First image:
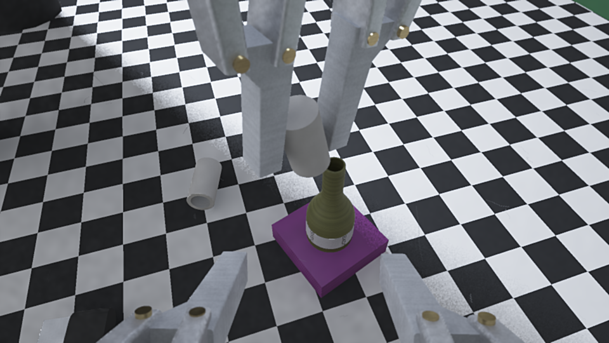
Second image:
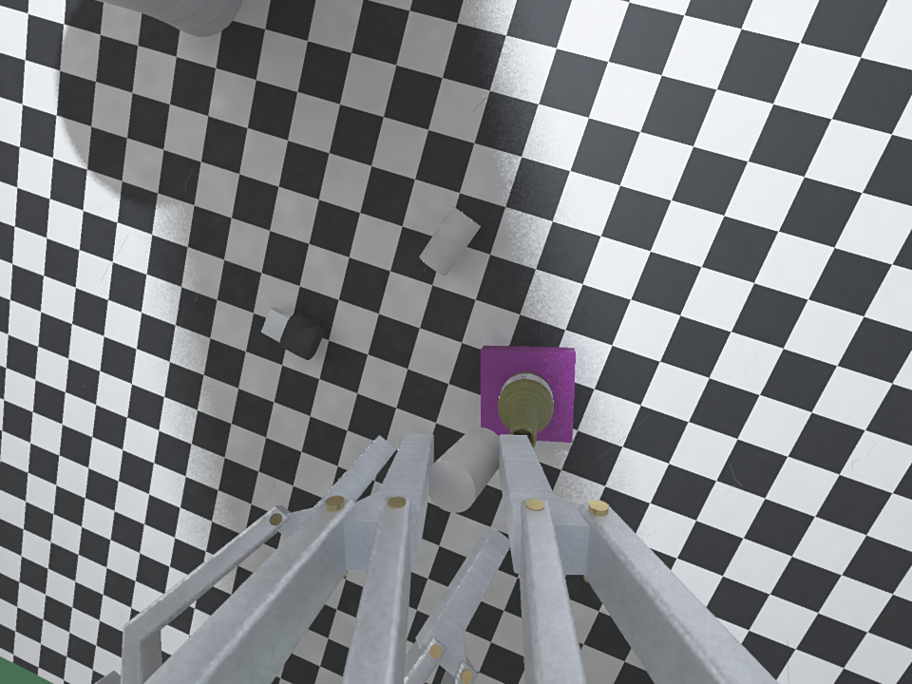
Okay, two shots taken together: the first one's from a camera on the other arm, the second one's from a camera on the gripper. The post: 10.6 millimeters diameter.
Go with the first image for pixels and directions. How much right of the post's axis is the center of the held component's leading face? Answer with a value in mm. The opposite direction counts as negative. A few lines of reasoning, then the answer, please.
Leading end at (310, 161), post at (334, 164)
Gap along the axis ≈ 10.8 mm
Pushed straight on, it lands at (310, 178)
Its miss has a component of 23.7 px left
Scale that way ≈ 2.22 px/mm
Offset = 23.7 / 2.22 = 10.7 mm
So: -10.7
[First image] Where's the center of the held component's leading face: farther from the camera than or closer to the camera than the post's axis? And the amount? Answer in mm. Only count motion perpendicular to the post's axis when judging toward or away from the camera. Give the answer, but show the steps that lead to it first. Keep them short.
The first image: leading end at (310, 161), post at (334, 164)
The second image: leading end at (483, 449), post at (522, 440)
Let g be the gap along the axis, d the offset away from the first image's camera, and s the offset to the right in the first image
s ≈ -10.7 mm
In the first image it looks 0.6 mm out along the axis: 0.68 g + 0.73 d + 0.03 s = 0.6
In the second image it looks 5.1 mm out along the axis: 0.39 g - 0.75 d + 0.54 s = 5.1
Solving: g = 10.9 mm, d = -8.9 mm
So: Closer, 8.9 mm
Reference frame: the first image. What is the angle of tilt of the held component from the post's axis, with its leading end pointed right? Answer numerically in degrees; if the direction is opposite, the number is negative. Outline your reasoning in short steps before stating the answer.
Leading end at (310, 161)
30 mm back along its center line: (295, 112)
If it were straight, that would be at (311, 104)
The difference has a component of 14.9 px left
At about 2.75 px/mm, that's 14.9 / 2.75 = 5.4 mm
Its back end leans asin(5.4 / 30) = 10° that way, so its leading end points right
So: 10
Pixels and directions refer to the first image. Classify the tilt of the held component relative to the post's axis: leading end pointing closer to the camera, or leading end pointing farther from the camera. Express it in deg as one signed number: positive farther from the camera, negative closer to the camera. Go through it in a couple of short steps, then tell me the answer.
Leading end at (310, 161)
30 mm back along its center line: (295, 112)
If it were straight, that would be at (311, 104)
The difference has a component of 6.9 px closer to the camera
At about 1.75 px/mm, that's 6.9 / 1.75 = 3.9 mm
Its back end leans asin(3.9 / 30) = 7° that way, so its leading end points farther from the camera
So: 7
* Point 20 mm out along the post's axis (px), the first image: (337, 132)
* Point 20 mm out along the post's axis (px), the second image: (520, 463)
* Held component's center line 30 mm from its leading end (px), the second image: (450, 486)
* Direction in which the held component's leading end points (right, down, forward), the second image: [0.40, -0.16, 0.90]
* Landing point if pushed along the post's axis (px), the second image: (486, 437)
